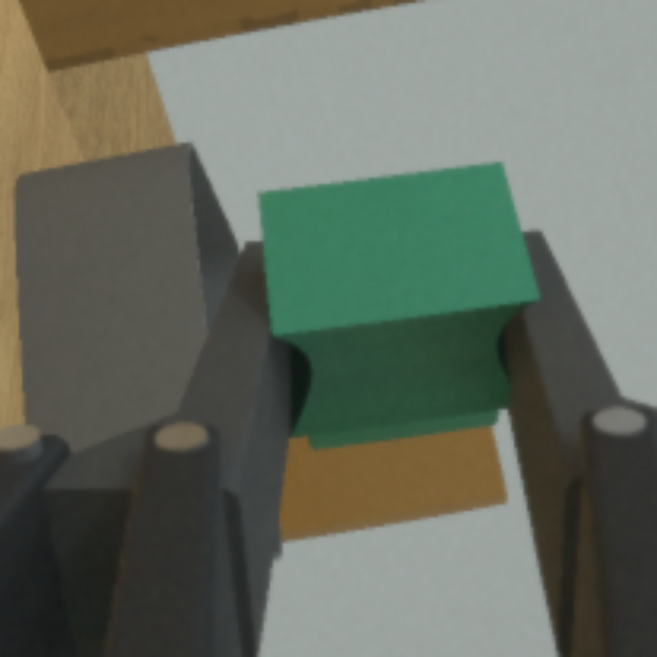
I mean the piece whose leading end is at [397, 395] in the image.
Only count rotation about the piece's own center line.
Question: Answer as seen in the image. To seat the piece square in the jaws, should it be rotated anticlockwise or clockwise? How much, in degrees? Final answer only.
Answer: 7 degrees clockwise
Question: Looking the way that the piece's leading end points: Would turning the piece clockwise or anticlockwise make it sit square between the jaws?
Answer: clockwise
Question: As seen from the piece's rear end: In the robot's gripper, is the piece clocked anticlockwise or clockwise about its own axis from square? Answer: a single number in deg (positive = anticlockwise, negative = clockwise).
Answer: +7
